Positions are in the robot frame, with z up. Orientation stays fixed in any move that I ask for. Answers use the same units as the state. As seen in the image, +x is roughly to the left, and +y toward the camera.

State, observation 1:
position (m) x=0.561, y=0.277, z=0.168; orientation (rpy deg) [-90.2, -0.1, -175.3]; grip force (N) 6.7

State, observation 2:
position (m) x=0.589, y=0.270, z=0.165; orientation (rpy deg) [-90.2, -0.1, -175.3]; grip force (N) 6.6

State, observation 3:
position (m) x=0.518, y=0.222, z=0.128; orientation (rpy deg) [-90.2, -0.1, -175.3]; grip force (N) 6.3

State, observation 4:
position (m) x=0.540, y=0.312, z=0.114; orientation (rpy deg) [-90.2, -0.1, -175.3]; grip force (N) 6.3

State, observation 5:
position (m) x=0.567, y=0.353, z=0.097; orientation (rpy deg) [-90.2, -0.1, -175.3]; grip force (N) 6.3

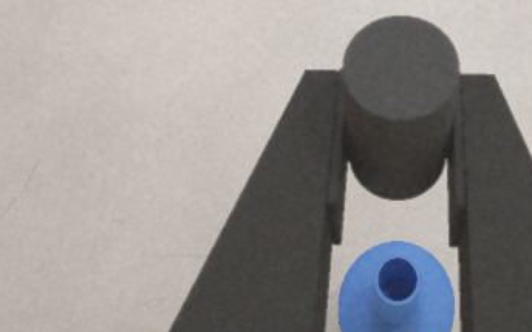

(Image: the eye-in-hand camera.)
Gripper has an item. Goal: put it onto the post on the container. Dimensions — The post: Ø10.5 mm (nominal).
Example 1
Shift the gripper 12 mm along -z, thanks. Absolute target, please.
x=0.567, y=0.353, z=0.085
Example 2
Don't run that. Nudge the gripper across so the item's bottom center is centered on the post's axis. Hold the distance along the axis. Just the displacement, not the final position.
x=-0.001, y=0.003, z=0.000
